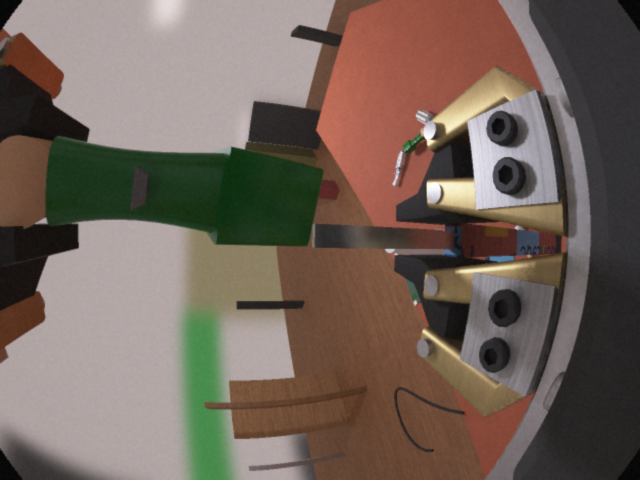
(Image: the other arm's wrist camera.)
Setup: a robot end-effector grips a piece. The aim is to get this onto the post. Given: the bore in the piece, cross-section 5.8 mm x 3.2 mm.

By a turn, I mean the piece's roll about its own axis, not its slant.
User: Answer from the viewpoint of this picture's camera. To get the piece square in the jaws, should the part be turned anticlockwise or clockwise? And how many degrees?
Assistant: Anticlockwise, 12°

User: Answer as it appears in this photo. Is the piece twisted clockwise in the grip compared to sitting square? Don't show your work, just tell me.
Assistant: Yes

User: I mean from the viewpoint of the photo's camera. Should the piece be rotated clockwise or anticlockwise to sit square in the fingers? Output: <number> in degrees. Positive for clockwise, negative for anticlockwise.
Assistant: -12
